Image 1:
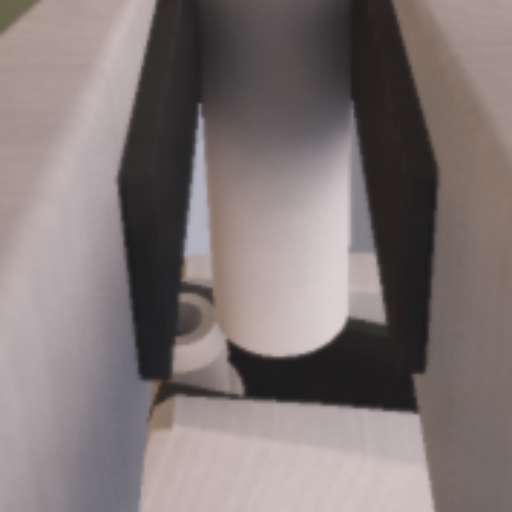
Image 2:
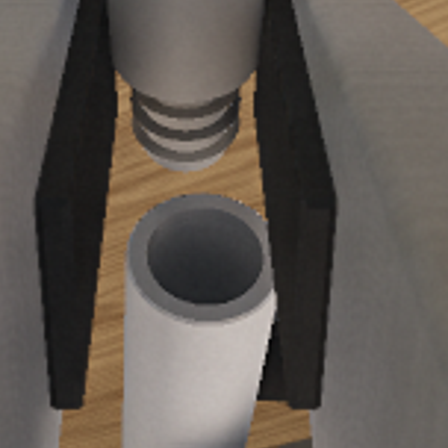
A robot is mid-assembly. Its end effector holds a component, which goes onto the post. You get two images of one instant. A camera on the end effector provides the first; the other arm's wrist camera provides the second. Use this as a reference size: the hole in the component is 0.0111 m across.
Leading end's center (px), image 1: (281, 309)
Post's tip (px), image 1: (179, 318)
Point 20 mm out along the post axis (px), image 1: (166, 181)
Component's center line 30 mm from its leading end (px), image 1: (275, 76)
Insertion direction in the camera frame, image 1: [0.02, 0.86, 0.50]
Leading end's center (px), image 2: (205, 254)
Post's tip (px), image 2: (185, 139)
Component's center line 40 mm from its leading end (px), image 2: (183, 441)
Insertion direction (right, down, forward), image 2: [0.00, -0.70, -0.71]
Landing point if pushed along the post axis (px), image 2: (205, 235)
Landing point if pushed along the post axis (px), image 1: (281, 328)
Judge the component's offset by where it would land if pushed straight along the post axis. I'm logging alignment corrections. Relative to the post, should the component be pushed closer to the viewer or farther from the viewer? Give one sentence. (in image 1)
It should be pushed farther from the viewer.
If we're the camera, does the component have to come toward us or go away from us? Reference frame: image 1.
away from us
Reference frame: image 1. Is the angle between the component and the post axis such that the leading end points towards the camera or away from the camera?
Towards
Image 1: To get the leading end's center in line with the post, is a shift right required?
No
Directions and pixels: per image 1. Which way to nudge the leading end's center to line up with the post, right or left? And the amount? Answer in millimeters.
Left, 11.6 mm
